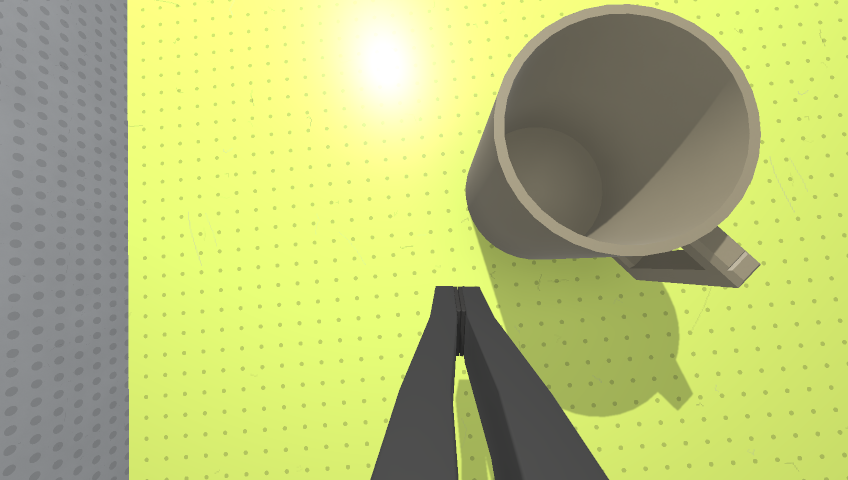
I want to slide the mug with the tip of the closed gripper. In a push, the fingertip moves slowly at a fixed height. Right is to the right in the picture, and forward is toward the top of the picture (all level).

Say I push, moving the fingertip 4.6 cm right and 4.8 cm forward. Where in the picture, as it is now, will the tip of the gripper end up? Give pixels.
(562, 195)

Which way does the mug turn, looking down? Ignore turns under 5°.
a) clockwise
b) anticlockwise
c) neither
c
